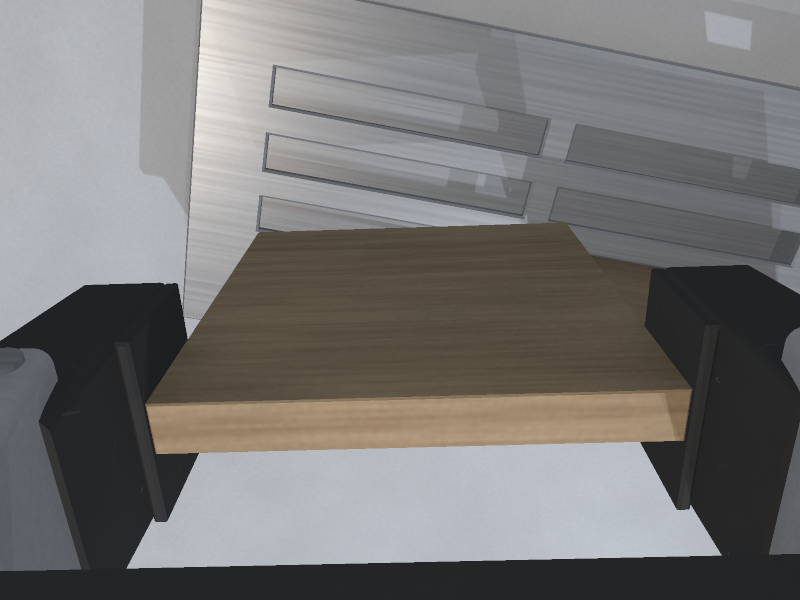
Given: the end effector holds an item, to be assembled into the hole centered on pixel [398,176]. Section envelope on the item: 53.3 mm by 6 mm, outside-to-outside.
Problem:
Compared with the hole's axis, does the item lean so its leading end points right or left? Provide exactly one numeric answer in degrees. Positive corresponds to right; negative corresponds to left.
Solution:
+0.5

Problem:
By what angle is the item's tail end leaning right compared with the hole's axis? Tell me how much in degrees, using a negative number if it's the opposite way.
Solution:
-0.5

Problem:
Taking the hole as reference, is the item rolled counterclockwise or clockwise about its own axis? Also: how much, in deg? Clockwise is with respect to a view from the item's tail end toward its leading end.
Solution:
Counterclockwise, 12.6°

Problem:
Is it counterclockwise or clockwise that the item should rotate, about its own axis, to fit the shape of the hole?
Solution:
Clockwise

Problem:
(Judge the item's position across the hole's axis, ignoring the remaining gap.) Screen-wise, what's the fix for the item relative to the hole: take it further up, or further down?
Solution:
Take it further up on the screen.

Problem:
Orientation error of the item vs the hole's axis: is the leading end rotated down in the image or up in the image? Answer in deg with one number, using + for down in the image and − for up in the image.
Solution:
+0.9
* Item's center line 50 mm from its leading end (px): (416, 391)
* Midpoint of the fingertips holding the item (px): (415, 358)
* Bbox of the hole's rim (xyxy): [264, 134, 531, 216]
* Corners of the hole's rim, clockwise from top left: (267, 134), (531, 183), (522, 216), (264, 169)
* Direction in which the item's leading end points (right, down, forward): [0.01, -0.39, 0.92]
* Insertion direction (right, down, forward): [0.00, -0.41, 0.91]

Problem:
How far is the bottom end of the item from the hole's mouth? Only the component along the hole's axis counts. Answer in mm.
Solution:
Unclear when looking along the axis: about 18 to 34 mm. A look from the side would settle it.
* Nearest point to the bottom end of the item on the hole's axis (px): (398, 211)
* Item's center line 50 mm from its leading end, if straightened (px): (420, 397)
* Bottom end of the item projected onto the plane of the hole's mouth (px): (409, 204)
